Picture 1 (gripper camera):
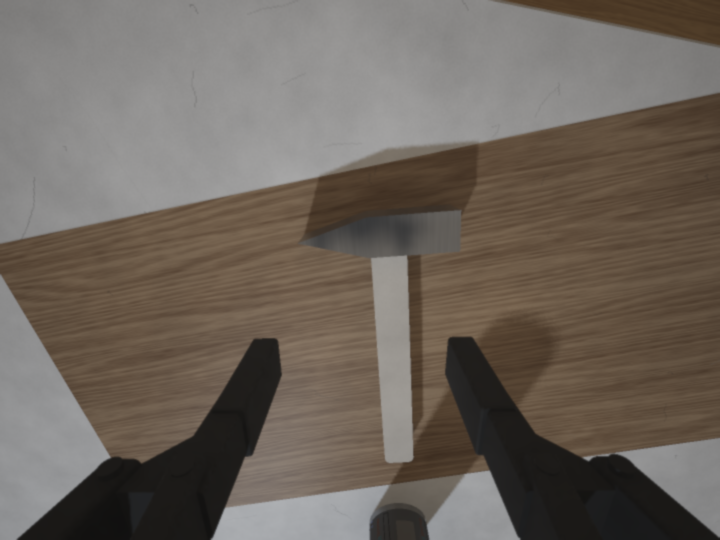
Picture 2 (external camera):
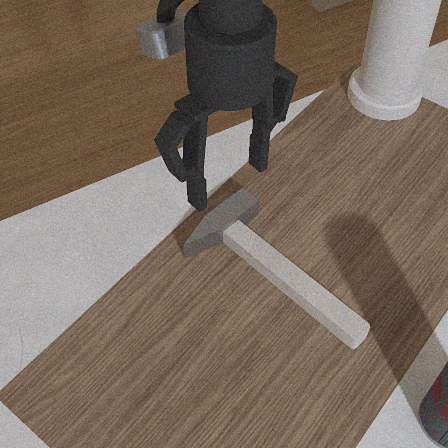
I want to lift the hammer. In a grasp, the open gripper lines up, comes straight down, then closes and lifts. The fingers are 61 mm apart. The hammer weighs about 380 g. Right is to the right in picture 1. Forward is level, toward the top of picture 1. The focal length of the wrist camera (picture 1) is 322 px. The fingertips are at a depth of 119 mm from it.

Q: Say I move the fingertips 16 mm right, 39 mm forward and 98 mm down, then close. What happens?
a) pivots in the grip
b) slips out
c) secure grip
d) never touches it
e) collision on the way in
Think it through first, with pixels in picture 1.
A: Open fingertips: [339, 209] and [438, 208]
Their height above the table: 7 mm
Way in: a finger hits the hammer at [445, 226].
Answer: e

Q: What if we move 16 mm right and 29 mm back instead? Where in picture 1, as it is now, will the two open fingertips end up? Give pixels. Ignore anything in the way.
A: [326, 419] and [479, 418]

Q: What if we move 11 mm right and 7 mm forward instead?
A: [308, 341] and [476, 340]
